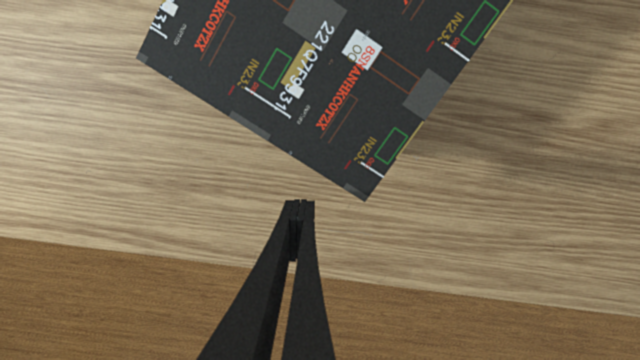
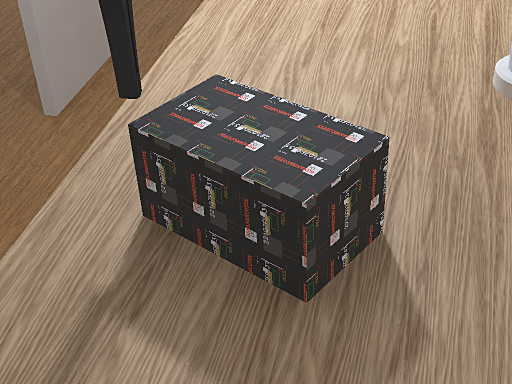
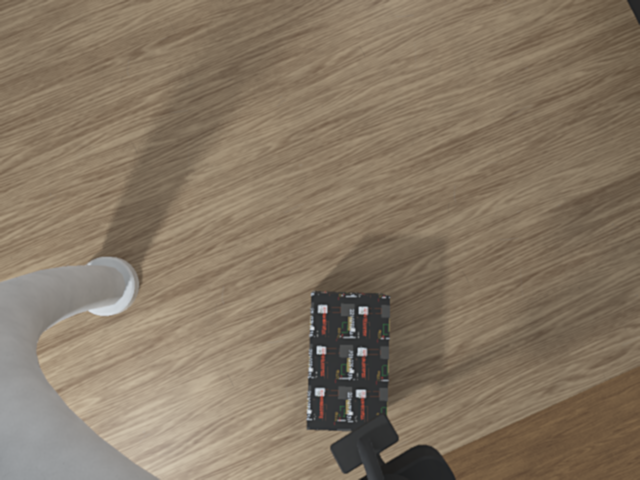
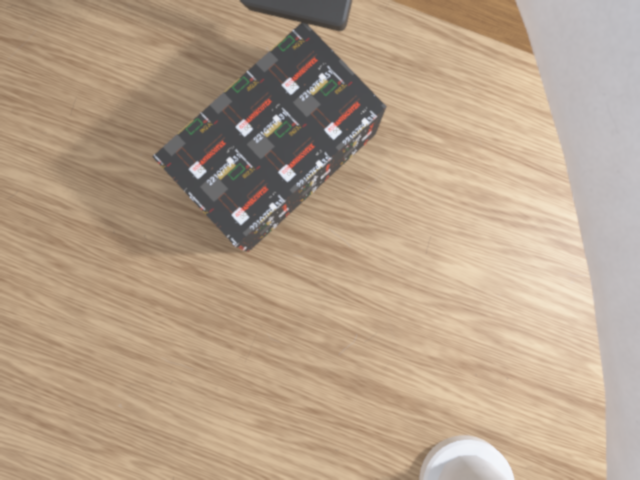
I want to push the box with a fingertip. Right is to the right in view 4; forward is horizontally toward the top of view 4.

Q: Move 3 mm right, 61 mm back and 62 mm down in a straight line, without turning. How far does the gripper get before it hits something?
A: About 18 mm
